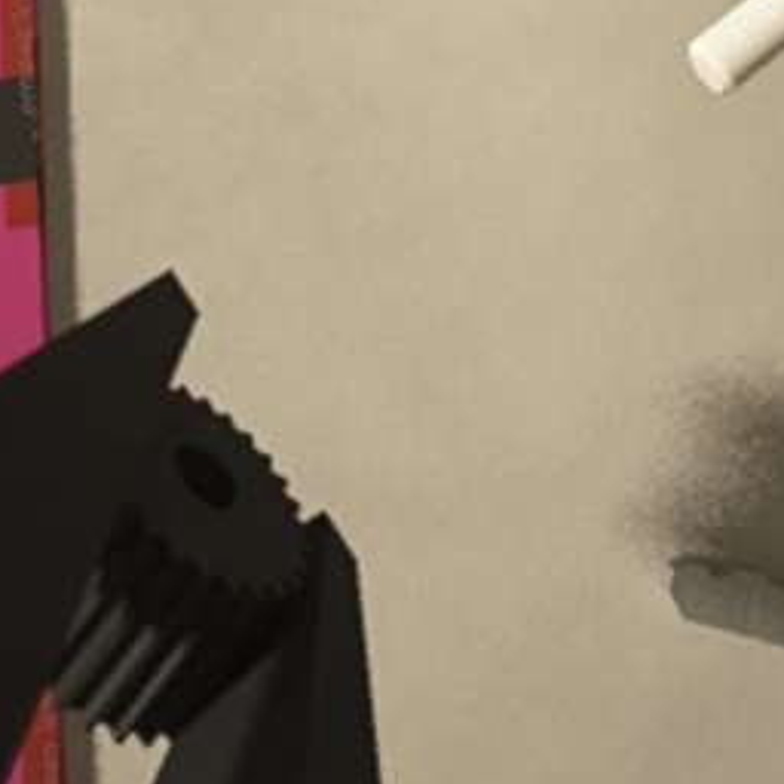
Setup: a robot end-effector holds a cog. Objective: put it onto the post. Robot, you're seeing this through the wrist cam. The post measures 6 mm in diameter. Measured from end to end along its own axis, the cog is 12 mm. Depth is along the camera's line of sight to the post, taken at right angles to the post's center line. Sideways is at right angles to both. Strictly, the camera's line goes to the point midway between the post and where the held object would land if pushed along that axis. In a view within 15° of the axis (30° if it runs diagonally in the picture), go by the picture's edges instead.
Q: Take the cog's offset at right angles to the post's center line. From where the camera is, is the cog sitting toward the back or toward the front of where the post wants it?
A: front
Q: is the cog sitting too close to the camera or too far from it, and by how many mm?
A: too close to the camera, 2.8 mm
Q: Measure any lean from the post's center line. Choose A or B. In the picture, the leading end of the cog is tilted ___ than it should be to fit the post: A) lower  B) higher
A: B
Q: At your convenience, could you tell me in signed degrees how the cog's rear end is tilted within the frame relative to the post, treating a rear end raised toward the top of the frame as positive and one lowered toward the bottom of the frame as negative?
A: -14°
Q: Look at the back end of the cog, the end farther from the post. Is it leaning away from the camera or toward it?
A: Away
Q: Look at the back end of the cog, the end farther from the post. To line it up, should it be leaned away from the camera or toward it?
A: Toward it
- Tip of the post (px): [706, 72]
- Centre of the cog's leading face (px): [206, 476]
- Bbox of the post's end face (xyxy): [690, 52, 722, 91]
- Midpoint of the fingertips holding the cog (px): [229, 429]
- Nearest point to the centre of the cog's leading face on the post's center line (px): [208, 466]
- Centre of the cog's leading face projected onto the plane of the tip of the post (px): [716, 70]
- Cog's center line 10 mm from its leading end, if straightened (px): [90, 568]
